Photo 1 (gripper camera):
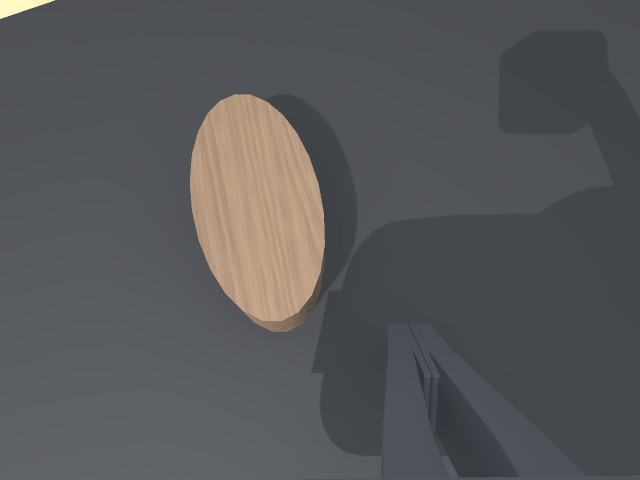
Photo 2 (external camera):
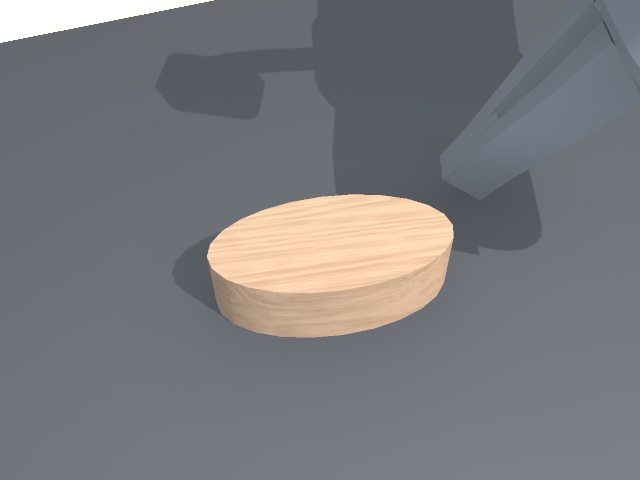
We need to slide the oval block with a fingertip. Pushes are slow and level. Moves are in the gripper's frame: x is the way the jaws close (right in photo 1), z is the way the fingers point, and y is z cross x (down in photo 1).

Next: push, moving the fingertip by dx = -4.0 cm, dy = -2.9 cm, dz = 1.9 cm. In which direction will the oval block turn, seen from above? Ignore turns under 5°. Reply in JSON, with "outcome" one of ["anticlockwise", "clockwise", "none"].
{"outcome": "clockwise"}

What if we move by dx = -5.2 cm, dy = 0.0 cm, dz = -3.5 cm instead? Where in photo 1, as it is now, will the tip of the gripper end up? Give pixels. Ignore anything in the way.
(207, 431)

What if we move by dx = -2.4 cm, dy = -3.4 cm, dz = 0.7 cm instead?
(328, 237)

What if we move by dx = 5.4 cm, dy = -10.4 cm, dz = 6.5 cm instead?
(523, 24)

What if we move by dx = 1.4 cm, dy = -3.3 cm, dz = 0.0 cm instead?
(461, 246)
